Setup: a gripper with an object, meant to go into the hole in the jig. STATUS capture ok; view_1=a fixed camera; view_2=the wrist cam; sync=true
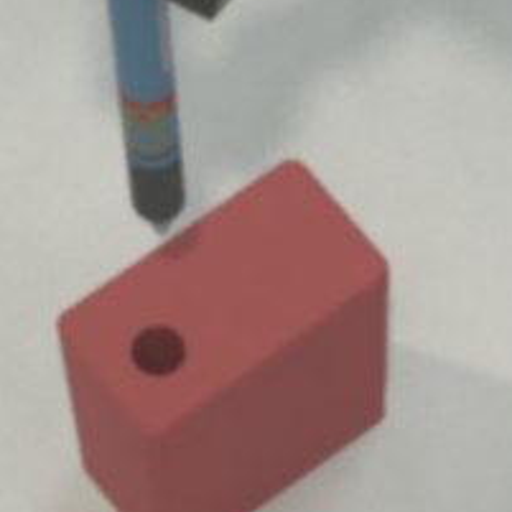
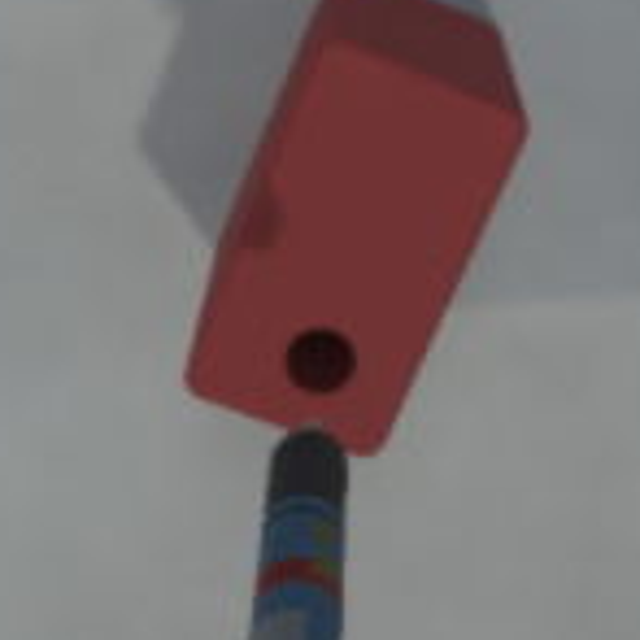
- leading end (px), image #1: [162, 236]
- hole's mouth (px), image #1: [158, 350]
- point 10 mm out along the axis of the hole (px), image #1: [154, 318]
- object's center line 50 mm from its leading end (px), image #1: [140, 33]
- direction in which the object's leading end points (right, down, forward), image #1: [-0.01, 0.29, 0.96]
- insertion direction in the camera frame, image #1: [-0.01, 0.29, 0.96]
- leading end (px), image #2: [311, 422]
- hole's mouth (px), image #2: [320, 361]
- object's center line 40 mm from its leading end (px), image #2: [297, 620]
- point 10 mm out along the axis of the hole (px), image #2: [317, 395]
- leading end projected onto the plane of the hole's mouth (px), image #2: [319, 327]
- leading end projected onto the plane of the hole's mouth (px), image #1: [172, 328]

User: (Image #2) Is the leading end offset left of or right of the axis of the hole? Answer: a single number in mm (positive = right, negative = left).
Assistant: 0

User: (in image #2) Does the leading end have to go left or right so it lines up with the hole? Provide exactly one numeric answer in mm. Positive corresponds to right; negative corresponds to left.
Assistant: 0

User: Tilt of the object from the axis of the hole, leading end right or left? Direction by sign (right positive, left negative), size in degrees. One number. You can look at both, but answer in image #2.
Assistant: 0

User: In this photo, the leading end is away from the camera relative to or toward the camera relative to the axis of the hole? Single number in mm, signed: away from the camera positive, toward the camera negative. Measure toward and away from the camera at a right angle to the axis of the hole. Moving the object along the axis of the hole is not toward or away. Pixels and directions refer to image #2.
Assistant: -4

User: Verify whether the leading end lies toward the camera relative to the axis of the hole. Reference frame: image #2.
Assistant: yes
